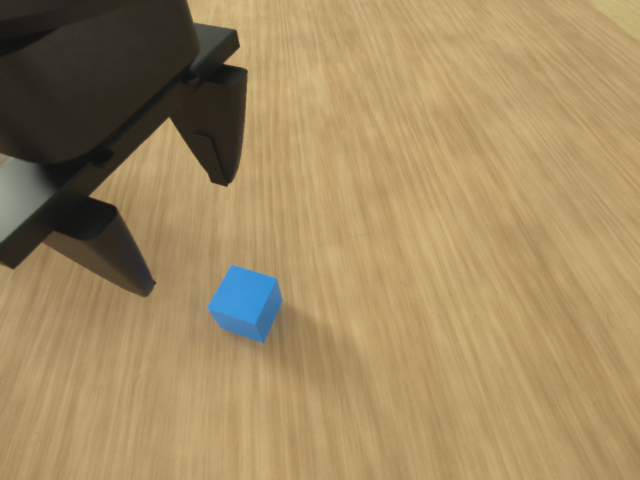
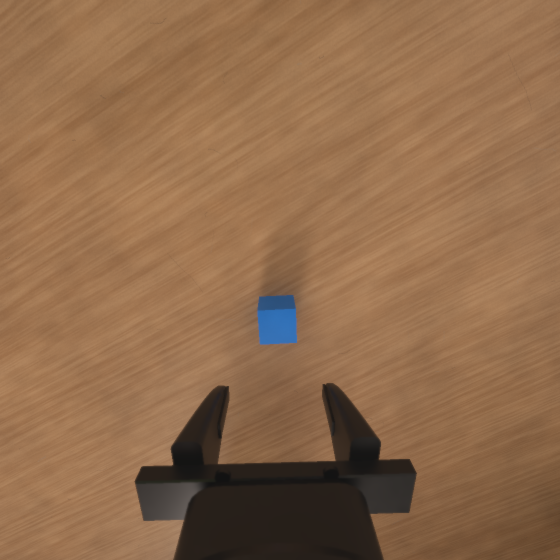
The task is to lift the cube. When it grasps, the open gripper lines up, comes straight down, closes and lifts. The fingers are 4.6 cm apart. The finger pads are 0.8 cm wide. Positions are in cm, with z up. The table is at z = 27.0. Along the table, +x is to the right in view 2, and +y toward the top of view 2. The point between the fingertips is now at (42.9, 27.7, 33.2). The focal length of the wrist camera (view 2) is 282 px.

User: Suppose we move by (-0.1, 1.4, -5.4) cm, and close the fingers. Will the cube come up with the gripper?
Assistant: Yes.

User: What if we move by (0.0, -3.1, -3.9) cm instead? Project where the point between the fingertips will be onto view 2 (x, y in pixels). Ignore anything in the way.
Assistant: (275, 389)

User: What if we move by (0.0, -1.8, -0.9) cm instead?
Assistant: (275, 407)

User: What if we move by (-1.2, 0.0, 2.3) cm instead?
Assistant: (248, 428)

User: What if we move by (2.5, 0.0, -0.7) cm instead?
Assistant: (324, 380)
